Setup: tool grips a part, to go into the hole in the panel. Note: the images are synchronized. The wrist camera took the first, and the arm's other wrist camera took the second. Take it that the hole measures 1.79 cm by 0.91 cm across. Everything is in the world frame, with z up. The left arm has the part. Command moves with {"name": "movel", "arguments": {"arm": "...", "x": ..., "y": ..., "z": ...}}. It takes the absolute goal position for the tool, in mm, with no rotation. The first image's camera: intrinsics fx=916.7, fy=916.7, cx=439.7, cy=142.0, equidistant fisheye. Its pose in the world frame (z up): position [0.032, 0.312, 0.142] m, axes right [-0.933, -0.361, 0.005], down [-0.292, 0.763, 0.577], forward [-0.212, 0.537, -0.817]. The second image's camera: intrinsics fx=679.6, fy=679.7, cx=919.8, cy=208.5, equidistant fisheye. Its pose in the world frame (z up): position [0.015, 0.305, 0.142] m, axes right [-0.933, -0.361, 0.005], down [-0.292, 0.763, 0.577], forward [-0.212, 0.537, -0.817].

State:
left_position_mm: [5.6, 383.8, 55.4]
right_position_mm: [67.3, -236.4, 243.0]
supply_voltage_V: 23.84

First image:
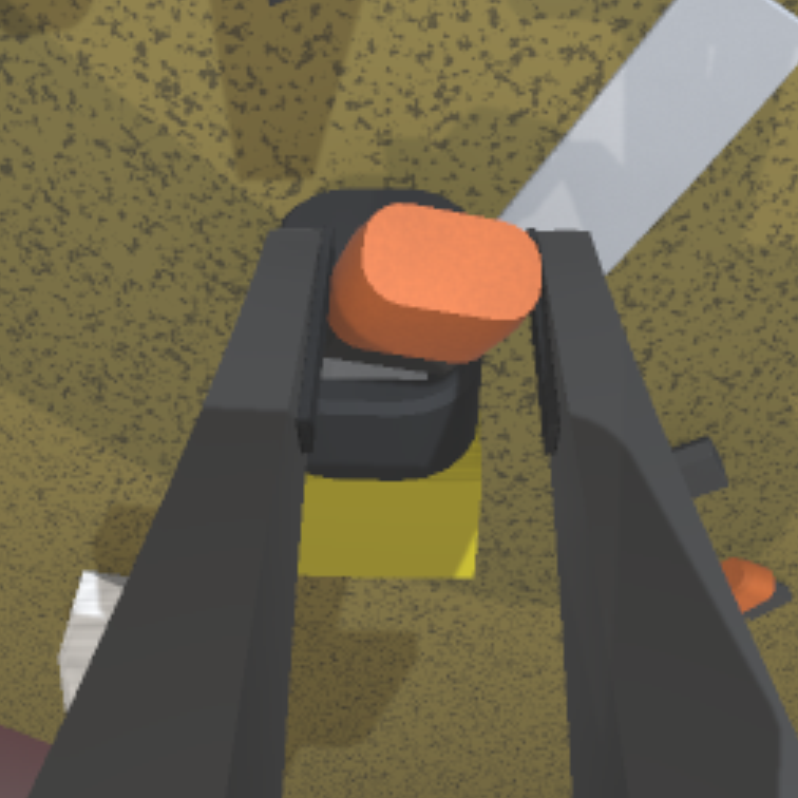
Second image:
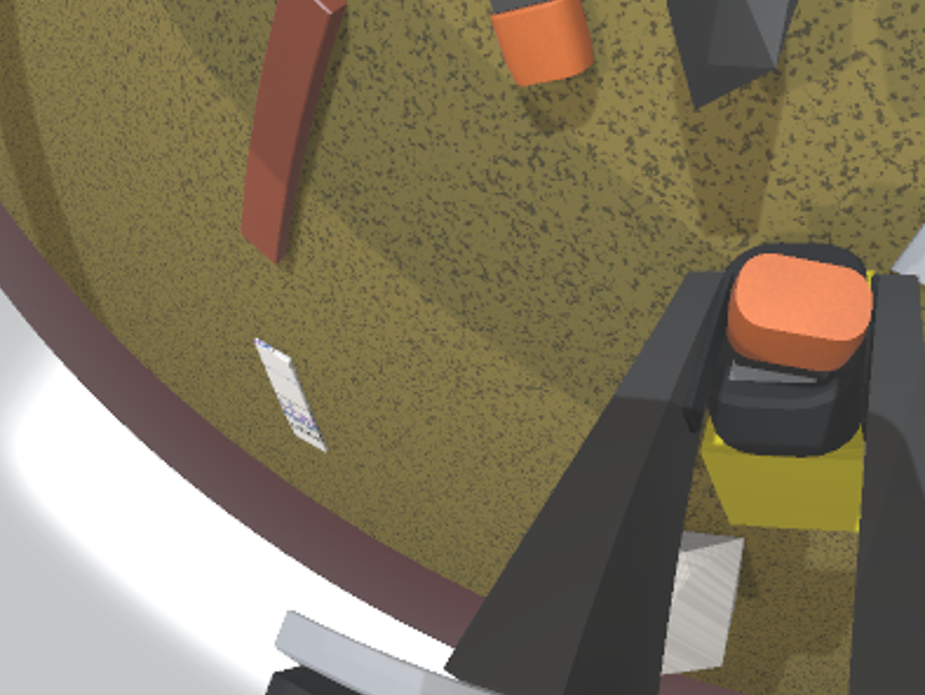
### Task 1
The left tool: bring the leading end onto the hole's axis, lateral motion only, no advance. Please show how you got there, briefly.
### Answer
Now at [5.6, 383.8, 55.4]
Move by [2.7, 1.0, -2.8]
x: 5.6 + 2.7 = 8.3
y: 383.8 + 1.0 = 384.8
z: 55.4 - 2.8 = 52.6
Answer: {"name": "movel", "arguments": {"arm": "left", "x": 8.3, "y": 384.8, "z": 52.6}}
